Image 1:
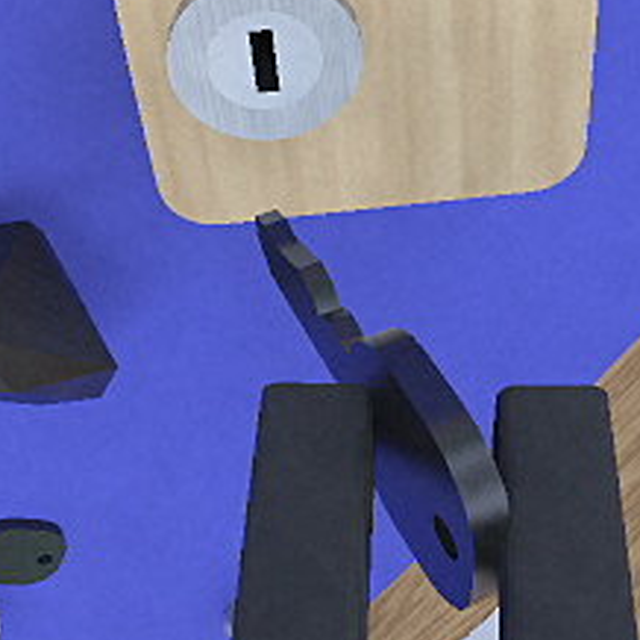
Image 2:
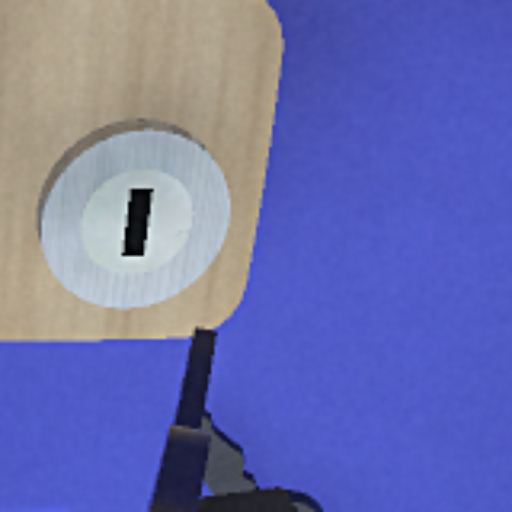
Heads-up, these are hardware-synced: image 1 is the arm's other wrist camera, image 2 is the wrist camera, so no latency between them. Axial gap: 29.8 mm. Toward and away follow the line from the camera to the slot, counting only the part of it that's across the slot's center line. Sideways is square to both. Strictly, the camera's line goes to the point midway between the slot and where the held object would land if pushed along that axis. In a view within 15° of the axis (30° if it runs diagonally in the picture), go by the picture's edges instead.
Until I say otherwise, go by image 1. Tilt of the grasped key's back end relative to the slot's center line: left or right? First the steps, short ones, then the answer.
Tip at (266, 222)
30 mm back along its center line: (398, 429)
If it were straight, that would be at (274, 462)
The difference has a component of 125.4 px right
At about 11.83 px/mm, that's 125.4 / 11.83 = 10.6 mm
Its back end leans asin(10.6 / 30) = 21° that way, so its tip points left
Final answer: right
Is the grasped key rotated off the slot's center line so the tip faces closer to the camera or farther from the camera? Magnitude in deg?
farther, 3°
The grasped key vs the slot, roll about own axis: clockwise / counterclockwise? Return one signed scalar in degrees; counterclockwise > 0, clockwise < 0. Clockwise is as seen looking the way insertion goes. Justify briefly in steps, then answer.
Across its tip, its midline runs from (256, 225) to (277, 218)
Matched to the slot, that would run from (256, 226) to (277, 218)
So it's rolled about 2° clockwise
Final answer: -2
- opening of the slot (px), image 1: (264, 61)
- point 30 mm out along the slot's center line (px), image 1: (266, 222)
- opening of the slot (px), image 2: (137, 222)
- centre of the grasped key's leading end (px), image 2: (200, 350)
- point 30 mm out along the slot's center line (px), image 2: (200, 352)
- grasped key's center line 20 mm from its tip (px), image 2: (176, 465)
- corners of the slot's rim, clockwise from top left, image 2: (130, 188), (153, 188), (144, 255), (121, 255)
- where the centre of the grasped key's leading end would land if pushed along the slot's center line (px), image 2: (137, 221)
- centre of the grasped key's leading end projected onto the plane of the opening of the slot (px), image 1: (264, 62)
